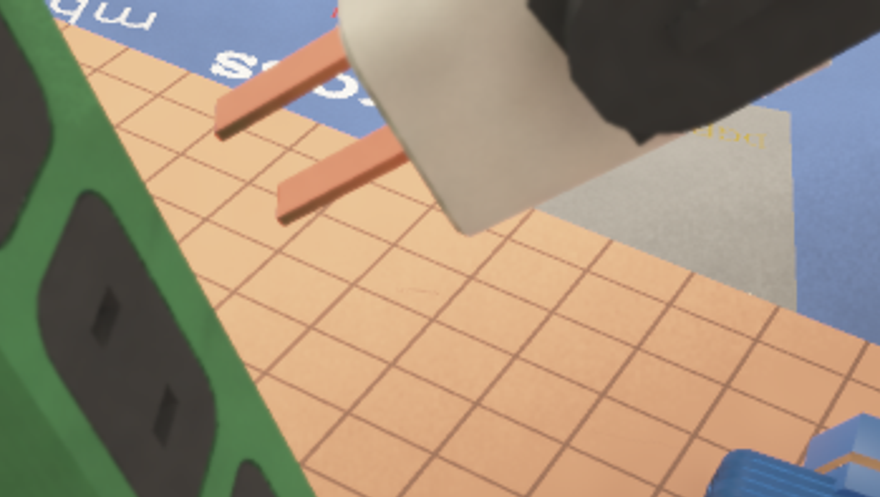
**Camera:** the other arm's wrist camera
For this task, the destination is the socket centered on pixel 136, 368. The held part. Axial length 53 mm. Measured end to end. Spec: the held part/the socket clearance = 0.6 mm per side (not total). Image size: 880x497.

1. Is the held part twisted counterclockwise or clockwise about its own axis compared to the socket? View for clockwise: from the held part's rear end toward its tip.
Counterclockwise
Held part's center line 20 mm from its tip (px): [419, 69]
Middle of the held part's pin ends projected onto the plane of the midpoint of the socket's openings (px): [194, 185]
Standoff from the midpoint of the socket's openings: 7 mm
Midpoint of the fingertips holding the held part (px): [572, 5]
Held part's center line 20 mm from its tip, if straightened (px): [428, 97]

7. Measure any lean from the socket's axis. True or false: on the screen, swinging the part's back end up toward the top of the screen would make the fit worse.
True

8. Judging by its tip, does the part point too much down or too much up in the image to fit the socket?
down
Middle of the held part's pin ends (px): [248, 165]

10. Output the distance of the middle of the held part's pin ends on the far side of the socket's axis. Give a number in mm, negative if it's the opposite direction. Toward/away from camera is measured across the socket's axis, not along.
28

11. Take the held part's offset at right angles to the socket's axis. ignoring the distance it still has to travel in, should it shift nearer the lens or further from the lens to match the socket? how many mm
nearer the lens, 28 mm
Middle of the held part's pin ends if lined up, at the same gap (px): [197, 350]
